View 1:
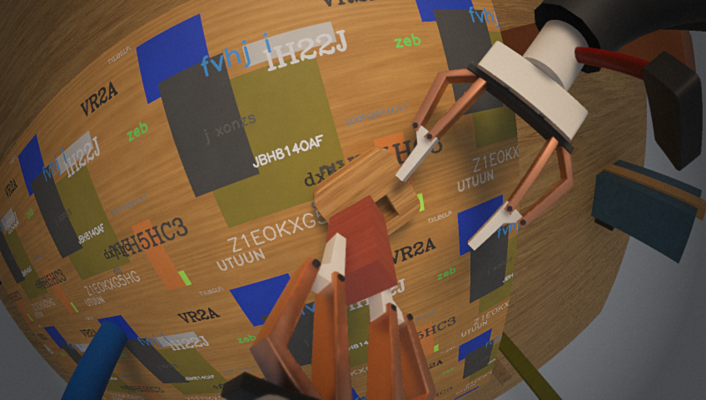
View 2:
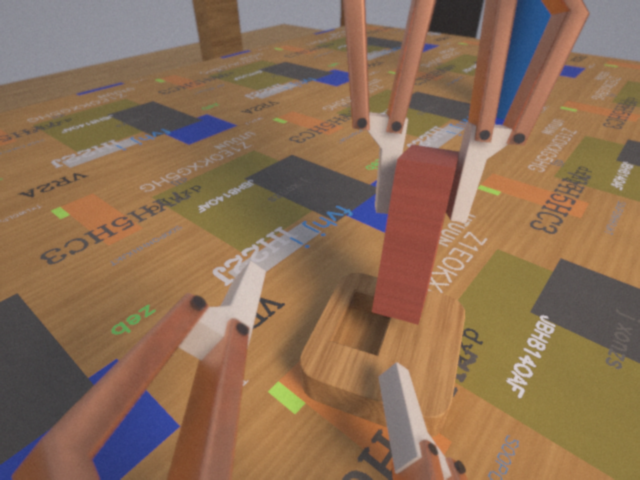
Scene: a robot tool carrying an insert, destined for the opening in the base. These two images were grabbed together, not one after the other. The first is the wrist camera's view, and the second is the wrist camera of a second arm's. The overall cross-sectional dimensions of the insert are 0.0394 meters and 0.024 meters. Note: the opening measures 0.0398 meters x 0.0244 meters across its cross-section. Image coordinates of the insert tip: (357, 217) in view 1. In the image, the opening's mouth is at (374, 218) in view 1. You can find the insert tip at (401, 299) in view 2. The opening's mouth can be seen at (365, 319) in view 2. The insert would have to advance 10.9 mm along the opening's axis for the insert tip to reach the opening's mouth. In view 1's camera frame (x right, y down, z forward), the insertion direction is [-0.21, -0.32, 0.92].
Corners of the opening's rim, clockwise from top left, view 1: (349, 221), (386, 195), (398, 215), (363, 240)
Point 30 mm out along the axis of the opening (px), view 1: (385, 232)
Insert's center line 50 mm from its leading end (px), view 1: (358, 254)
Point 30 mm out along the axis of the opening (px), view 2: (368, 280)
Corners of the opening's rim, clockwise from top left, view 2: (355, 290), (395, 301), (376, 354), (332, 340)
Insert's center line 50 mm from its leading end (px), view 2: (418, 214)
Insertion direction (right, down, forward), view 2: [0.01, 0.79, 0.61]
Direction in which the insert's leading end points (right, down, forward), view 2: [-0.08, 0.91, 0.42]
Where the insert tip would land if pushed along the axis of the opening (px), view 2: (399, 312)
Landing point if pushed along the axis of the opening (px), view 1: (354, 212)
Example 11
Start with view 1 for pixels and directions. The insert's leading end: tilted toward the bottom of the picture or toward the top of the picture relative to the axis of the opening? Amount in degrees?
Up, 8 degrees
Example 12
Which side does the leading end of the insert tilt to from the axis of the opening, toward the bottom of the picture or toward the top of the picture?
Up
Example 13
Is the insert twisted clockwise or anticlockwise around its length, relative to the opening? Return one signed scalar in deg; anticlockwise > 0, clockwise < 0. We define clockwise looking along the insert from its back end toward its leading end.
0
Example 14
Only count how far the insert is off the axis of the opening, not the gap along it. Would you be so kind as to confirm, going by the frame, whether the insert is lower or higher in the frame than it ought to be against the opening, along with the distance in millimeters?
Higher, 7.5 mm
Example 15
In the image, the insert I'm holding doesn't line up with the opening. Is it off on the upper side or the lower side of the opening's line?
upper
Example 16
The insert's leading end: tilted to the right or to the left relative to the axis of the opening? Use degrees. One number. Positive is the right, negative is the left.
12
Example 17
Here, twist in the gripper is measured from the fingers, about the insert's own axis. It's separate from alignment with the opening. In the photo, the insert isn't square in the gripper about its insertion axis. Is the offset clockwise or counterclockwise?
Clockwise
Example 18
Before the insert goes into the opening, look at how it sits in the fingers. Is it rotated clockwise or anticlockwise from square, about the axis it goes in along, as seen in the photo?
It's rotated clockwise from square.
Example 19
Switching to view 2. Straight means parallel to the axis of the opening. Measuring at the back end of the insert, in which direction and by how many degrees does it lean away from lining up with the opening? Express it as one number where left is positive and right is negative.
-2°
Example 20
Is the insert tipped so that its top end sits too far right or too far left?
right
